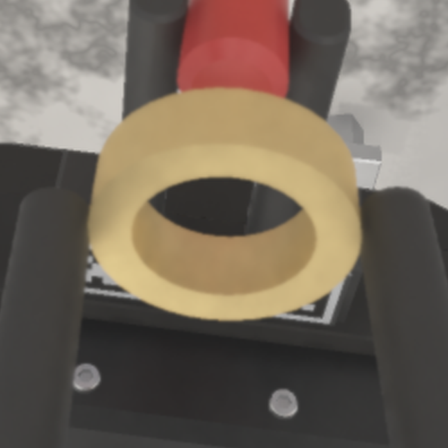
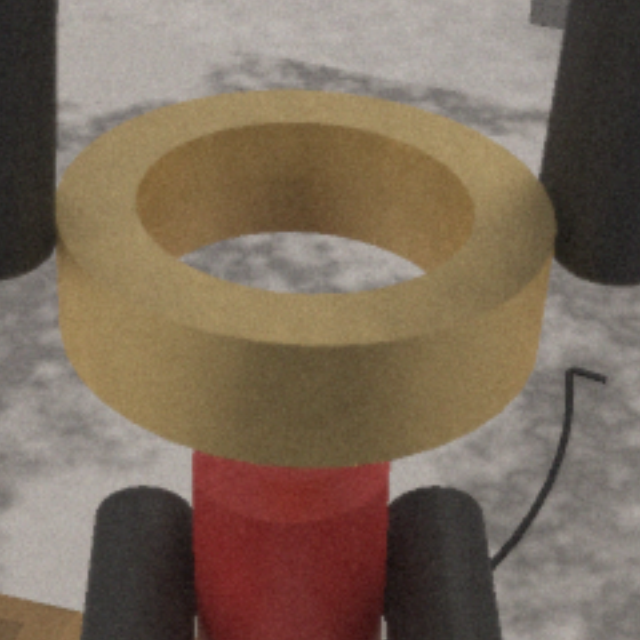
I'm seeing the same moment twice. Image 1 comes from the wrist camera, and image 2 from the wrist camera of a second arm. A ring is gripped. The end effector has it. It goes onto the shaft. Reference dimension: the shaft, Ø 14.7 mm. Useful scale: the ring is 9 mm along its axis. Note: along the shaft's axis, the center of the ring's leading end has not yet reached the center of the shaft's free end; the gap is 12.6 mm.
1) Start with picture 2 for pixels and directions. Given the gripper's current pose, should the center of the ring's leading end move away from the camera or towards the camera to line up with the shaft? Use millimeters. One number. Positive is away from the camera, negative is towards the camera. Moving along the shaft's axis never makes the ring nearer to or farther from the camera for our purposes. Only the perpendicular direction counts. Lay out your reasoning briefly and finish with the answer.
Picture 2: leading end at (299, 316), shaft at (291, 437)
Picture 1: leading end at (226, 180), shaft at (231, 91)
Let g be the gap along the axis, d the offset away from picture 2's camera, and s the offset to the right in picture 2
s ≈ 0.5 mm
In picture 2 it looks 8.1 mm out along the axis: 0.81 g + 0.58 d = 8.1
In picture 1 it looks 11.0 mm out along the axis: 0.64 g - 0.77 d + 0.06 s = 11.0
Solving: g = 12.7 mm, d = -3.7 mm
So: 3.7

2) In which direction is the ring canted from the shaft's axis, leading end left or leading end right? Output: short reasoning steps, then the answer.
Leading end at (299, 316)
10 mm back along its center line: (306, 187)
If it were straight, that would be at (300, 182)
The difference has a component of 5.4 px right
At about 15.64 px/mm, that's 5.4 / 15.64 = 0.3 mm
Its rear end leans asin(0.3 / 10) = 2° that way, so its leading end points left
So: Left

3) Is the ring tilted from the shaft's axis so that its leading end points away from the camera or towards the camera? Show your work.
If it were straight, the ring would be seen about 59° from end-on
It's seen about 56° from end-on
Its rear end leans 59 - 56 = 3° towards the camera, so its leading end points away from the camera
So: Away
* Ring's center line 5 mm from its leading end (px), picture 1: (224, 212)
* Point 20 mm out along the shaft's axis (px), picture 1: (222, 201)
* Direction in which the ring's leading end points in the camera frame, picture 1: [0.05, -0.63, 0.77]
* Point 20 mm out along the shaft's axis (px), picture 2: (293, 193)
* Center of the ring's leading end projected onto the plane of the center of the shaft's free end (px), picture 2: (297, 469)
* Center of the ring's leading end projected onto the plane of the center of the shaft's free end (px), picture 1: (231, 113)
